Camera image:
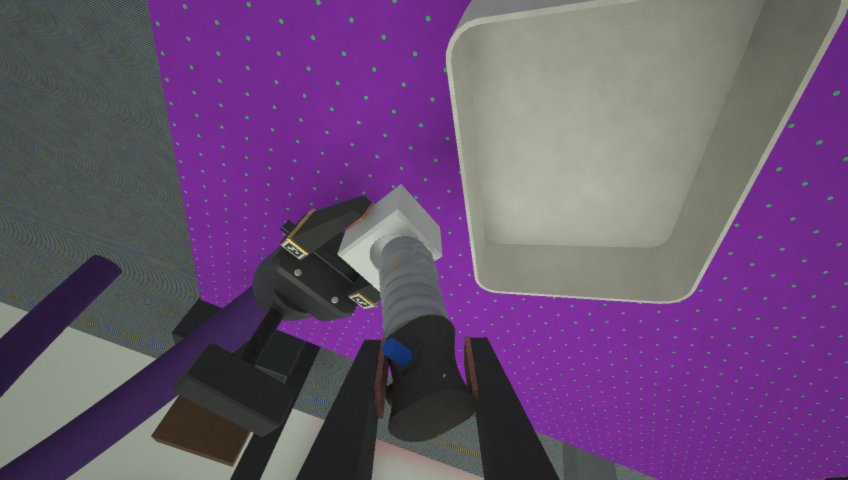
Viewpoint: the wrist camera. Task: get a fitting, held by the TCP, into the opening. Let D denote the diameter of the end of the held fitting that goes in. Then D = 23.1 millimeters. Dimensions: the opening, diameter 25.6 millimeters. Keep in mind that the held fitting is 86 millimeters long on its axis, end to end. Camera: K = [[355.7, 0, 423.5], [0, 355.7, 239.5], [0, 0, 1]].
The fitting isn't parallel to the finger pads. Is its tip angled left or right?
left
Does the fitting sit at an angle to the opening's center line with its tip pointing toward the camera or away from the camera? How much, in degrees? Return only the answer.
toward, 1 degree
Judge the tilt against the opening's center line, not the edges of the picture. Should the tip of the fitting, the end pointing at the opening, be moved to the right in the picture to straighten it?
Yes
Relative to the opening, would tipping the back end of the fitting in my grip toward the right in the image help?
No
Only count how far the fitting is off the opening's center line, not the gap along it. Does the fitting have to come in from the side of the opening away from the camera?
No
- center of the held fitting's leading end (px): (403, 254)
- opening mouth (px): (394, 255)
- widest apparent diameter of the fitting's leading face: 43 px
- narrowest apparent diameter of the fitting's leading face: 35 px
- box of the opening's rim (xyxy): [369, 234, 418, 274]
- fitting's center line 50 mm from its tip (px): (416, 328)
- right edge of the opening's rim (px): (418, 257)
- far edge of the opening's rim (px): (392, 274)
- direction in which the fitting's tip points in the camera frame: [-0.15, -0.54, 0.83]
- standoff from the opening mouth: 6.1 mm
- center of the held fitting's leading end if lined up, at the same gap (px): (393, 262)
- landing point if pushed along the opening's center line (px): (404, 247)
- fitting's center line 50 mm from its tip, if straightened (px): (398, 326)
